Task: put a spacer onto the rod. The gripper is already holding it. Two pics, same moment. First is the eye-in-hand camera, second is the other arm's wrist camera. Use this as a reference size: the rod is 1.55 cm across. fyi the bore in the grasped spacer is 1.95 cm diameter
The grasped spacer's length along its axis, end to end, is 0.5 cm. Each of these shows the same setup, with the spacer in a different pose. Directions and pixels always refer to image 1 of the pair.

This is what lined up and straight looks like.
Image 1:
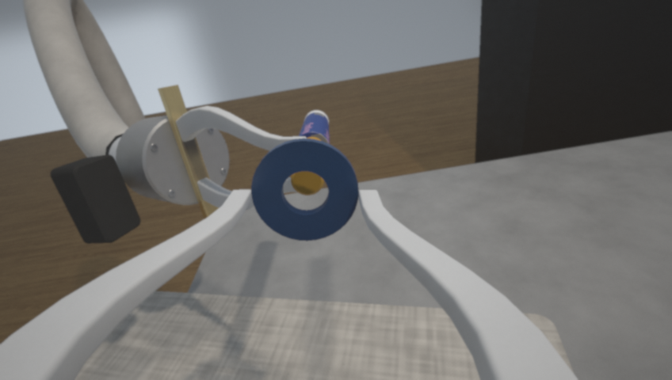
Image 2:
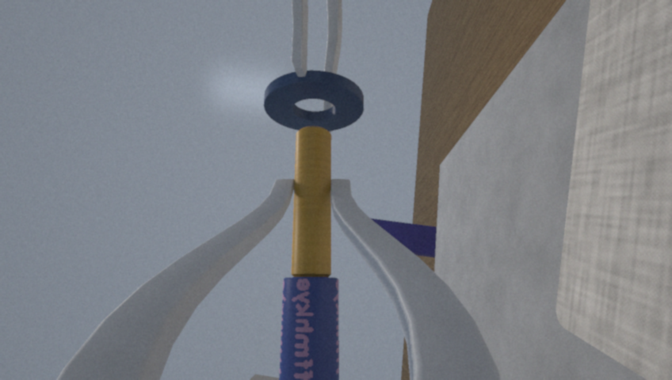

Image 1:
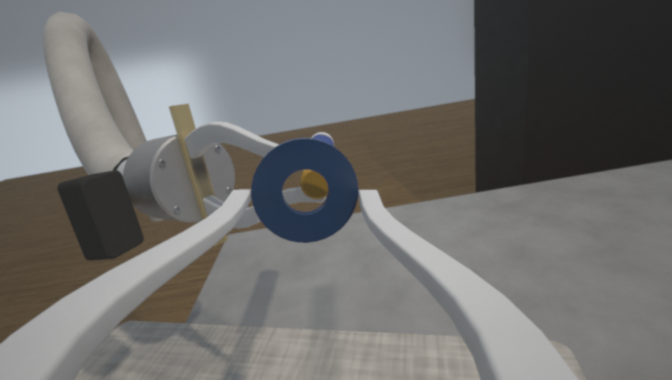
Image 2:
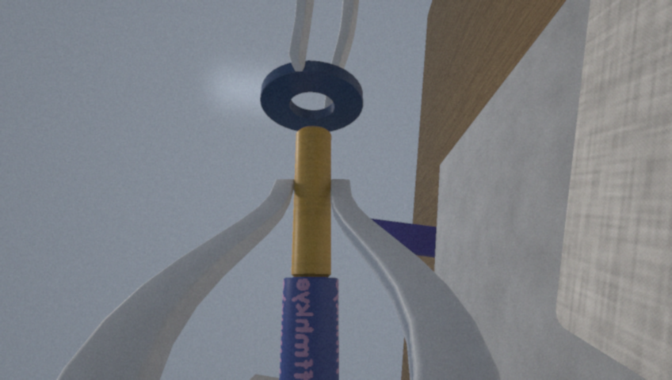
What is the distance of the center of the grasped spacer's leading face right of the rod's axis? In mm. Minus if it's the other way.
-4.7

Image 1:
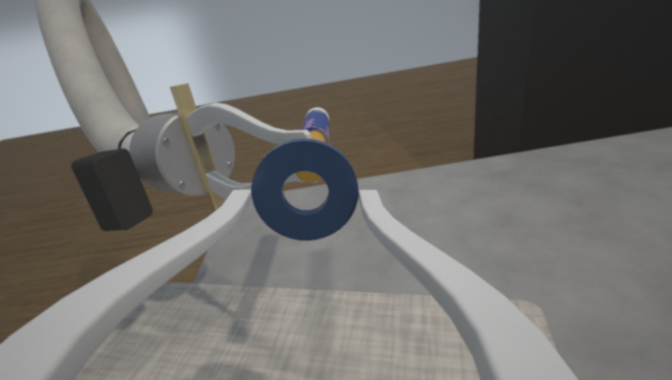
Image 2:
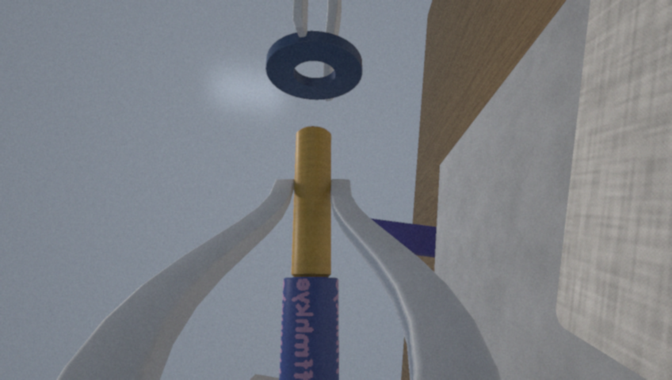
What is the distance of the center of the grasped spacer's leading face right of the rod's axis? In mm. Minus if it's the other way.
-0.1

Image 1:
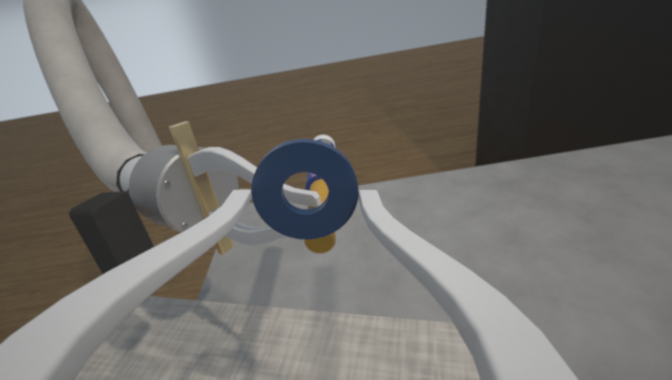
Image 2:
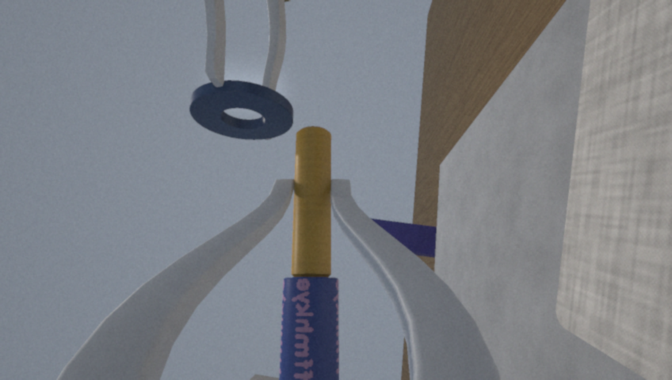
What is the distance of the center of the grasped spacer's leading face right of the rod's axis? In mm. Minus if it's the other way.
-8.1

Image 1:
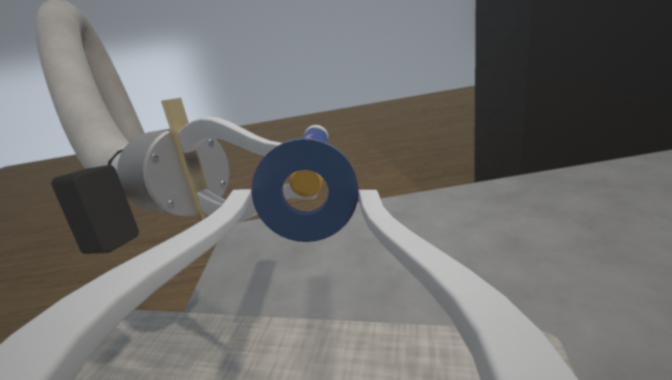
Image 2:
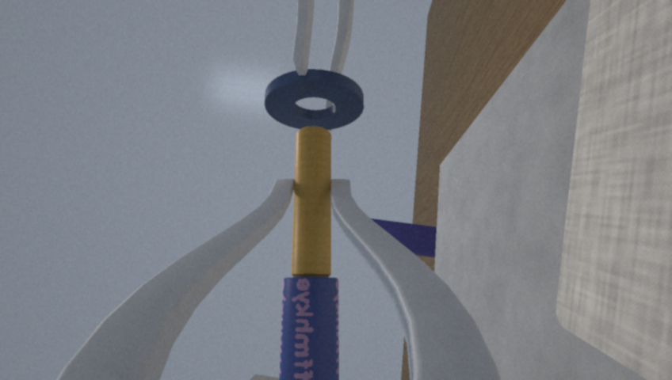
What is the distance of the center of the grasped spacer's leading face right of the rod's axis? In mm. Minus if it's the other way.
0.7

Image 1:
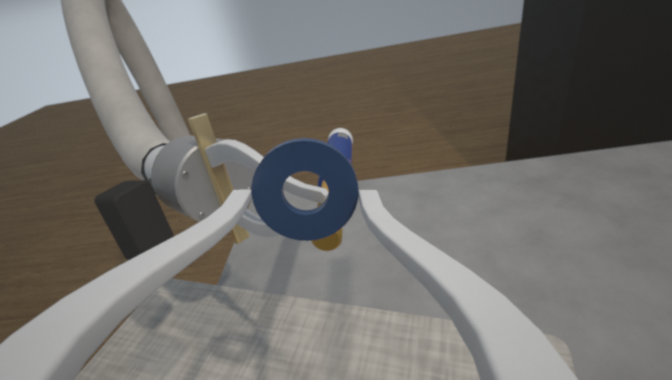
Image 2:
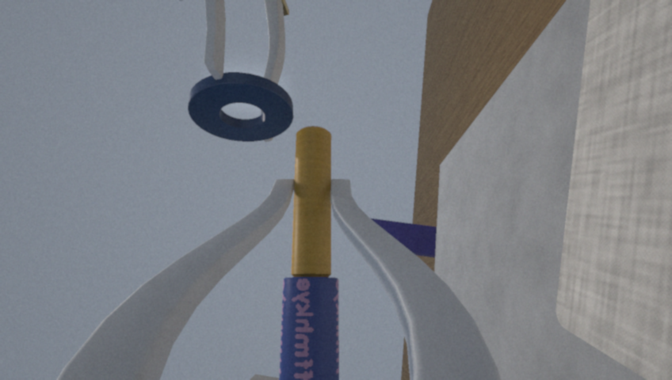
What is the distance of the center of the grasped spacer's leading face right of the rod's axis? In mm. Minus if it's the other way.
-13.7
